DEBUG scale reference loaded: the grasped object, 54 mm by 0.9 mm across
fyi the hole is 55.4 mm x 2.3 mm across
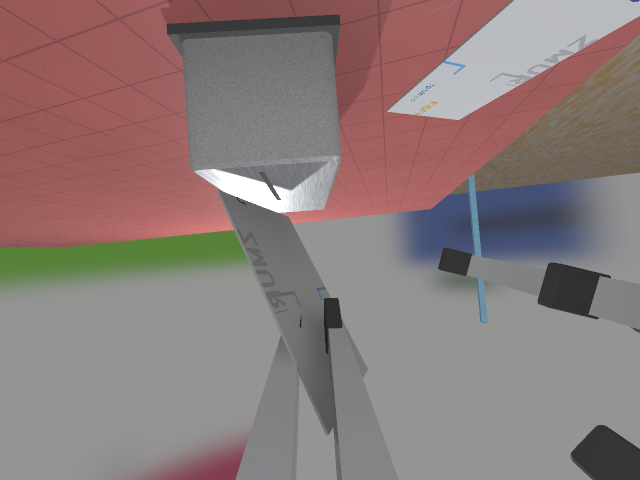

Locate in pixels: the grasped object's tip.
(259, 206)
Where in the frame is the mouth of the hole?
(272, 189)
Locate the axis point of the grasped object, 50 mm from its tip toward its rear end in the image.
(309, 306)
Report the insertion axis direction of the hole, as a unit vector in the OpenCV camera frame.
[-0.08, -1.00, 0.02]
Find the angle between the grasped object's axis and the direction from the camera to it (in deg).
62°
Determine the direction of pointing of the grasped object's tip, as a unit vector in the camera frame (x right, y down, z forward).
[-0.46, -0.85, 0.27]
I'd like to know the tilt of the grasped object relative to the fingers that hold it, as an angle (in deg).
50°
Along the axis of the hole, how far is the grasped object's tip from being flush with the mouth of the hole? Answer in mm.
7.8 mm
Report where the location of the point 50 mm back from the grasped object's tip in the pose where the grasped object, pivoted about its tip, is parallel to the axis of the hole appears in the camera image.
(267, 316)
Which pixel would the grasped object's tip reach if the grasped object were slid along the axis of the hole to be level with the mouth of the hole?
(258, 189)
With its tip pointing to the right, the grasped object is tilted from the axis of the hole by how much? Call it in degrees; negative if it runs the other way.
-20
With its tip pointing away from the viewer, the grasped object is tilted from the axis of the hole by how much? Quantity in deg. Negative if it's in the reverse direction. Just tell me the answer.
19
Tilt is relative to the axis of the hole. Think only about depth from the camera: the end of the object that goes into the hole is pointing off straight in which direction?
Away from the camera
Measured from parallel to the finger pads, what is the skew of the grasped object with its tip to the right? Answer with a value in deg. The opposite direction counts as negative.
-26
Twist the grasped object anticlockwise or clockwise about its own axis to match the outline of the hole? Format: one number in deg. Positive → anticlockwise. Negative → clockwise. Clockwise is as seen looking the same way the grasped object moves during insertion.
-22
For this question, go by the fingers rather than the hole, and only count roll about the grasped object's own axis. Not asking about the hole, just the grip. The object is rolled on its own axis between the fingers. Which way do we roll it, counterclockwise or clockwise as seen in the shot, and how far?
Clockwise, 26°
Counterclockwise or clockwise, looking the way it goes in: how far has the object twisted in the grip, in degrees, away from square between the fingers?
counterclockwise, 26 degrees
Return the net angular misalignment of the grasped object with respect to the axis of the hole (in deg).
28°
